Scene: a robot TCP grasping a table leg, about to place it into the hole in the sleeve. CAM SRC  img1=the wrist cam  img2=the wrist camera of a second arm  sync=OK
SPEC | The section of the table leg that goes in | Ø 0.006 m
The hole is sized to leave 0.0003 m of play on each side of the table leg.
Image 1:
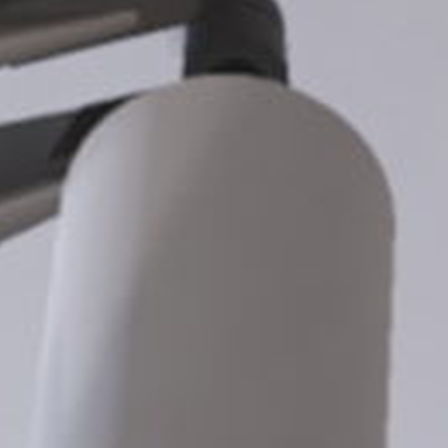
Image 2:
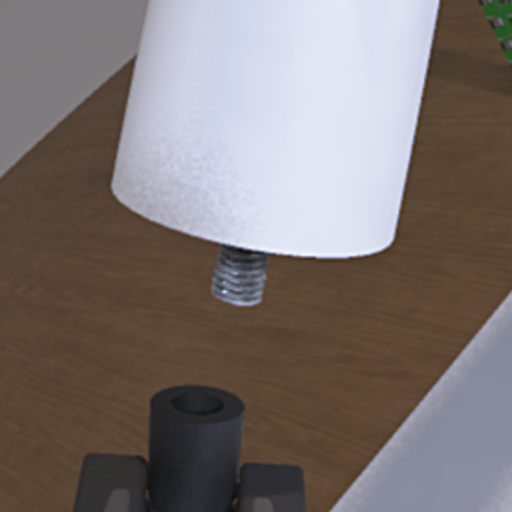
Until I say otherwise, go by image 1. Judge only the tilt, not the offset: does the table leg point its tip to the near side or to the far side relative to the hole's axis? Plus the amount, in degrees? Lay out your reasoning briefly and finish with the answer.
Tip at (232, 170)
30 mm back along its center line: (218, 334)
If it were straight, that would be at (232, 298)
The difference has a component of 37.0 px to the far side
At about 10.54 px/mm, that's 37.0 / 10.54 = 3.5 mm
Its tail end leans asin(3.5 / 30) = 7° that way, so its tip points to the near side
Final answer: near side, 7 degrees

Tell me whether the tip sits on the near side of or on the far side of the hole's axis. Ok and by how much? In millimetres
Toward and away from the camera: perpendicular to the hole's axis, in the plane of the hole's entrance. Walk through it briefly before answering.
Image 1: tip at (232, 170), hole at (235, 87)
Image 2: tip at (235, 295), hole at (197, 403)
Let g be the gap along the axis, d the offset away from image 1's camera, and s the offset to the right in image 1
s ≈ -0.3 mm
In image 1 it looks 8.3 mm out along the axis: 0.32 g + 0.95 d = 8.3
In image 2 it looks 12.7 mm out along the axis: 0.91 g - 0.12 d + 0.39 s = 12.7
Solving: g = 14.6 mm, d = 3.8 mm
Final answer: far side, 3.8 mm

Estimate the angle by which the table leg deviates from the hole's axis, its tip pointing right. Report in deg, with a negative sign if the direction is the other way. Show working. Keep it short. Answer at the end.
Tip at (232, 170)
30 mm back along its center line: (218, 334)
If it were straight, that would be at (232, 298)
The difference has a component of 13.7 px left
At about 11.77 px/mm, that's 13.7 / 11.77 = 1.2 mm
Its tail end leans asin(1.2 / 30) = 2° that way, so its tip points right
Final answer: 2

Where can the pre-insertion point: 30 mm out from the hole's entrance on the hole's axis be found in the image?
(235, 192)

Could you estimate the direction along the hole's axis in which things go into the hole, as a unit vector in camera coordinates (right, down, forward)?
[0.01, -0.60, 0.80]

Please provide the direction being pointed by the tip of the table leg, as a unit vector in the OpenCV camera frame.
[0.05, -0.69, 0.72]

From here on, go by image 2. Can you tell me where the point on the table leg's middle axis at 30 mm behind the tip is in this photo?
(286, 39)

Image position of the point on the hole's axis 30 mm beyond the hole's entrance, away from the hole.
(213, 159)

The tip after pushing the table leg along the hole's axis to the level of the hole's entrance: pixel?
(226, 410)

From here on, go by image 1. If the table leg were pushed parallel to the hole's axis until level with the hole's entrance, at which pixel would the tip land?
(232, 121)

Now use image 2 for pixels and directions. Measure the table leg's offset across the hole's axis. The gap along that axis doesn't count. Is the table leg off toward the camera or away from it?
toward
